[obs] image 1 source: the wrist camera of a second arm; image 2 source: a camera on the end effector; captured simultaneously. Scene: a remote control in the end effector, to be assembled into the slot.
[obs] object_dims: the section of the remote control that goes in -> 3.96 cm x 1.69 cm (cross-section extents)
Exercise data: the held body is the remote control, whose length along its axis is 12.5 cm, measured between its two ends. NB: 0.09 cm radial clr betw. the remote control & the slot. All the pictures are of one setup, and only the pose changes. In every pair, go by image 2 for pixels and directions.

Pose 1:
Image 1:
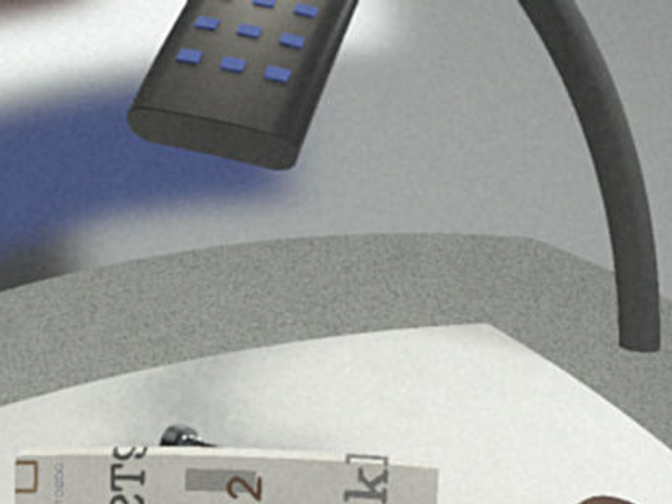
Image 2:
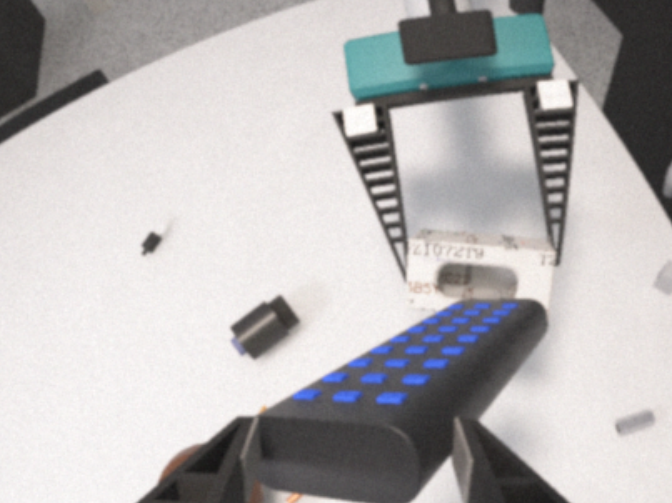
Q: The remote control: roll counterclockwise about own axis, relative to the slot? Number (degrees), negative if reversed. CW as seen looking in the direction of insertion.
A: 10

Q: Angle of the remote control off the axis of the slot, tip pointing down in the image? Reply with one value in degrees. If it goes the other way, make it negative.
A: 1

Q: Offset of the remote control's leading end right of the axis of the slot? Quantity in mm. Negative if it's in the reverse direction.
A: 8.7
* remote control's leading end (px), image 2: (496,320)
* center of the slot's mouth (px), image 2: (477,283)
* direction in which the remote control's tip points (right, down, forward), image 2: [0.44, -0.32, 0.84]

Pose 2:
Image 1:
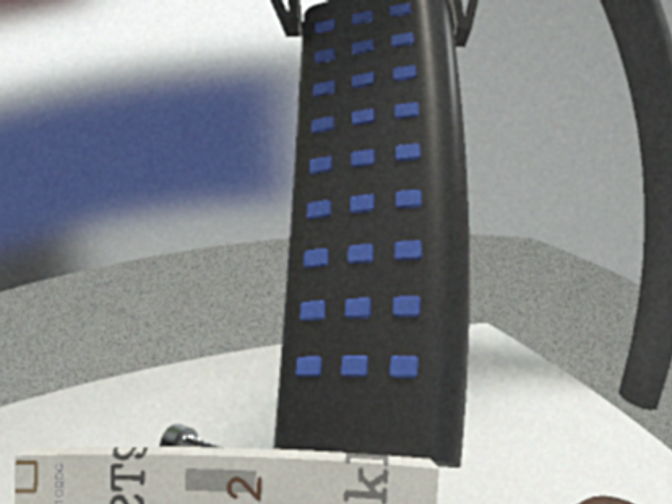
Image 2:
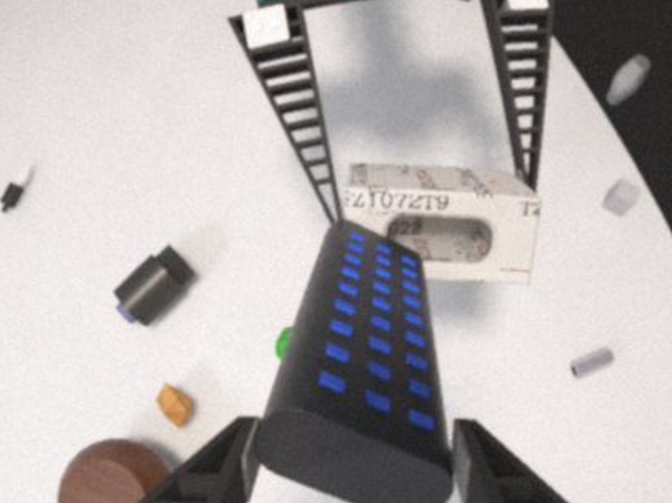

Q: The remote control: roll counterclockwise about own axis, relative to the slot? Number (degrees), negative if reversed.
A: -25

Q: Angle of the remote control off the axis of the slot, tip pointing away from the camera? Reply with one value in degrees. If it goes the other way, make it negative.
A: 1

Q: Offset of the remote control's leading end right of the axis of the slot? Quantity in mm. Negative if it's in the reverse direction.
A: -25.9
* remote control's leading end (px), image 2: (373,254)
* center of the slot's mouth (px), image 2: (440,241)
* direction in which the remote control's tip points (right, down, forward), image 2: [0.02, -0.54, 0.84]

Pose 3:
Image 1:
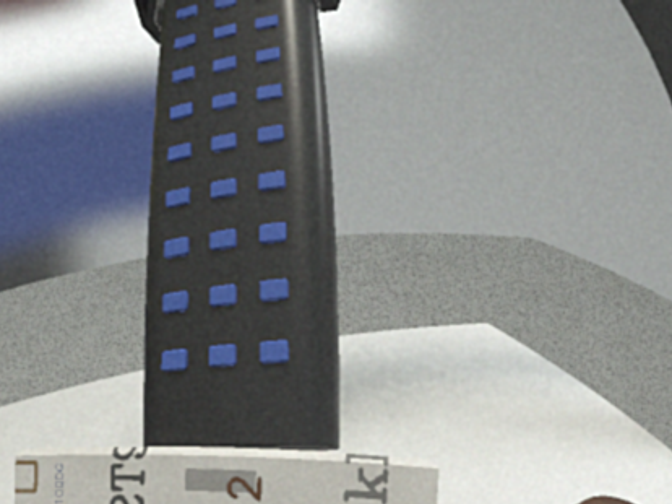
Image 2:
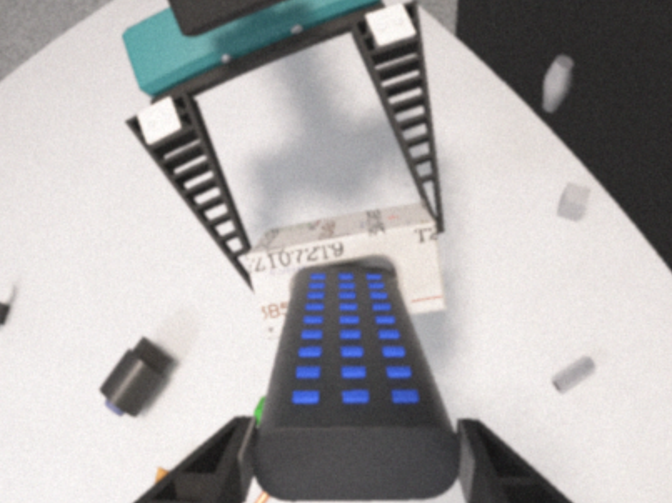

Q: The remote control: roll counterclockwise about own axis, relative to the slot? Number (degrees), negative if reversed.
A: -11

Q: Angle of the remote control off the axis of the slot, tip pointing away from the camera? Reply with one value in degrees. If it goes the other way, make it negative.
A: 1

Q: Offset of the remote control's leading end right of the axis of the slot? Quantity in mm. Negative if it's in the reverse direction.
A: -0.3
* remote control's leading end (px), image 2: (344,287)
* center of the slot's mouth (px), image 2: (345,286)
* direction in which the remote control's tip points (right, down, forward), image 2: [-0.07, -0.44, 0.89]
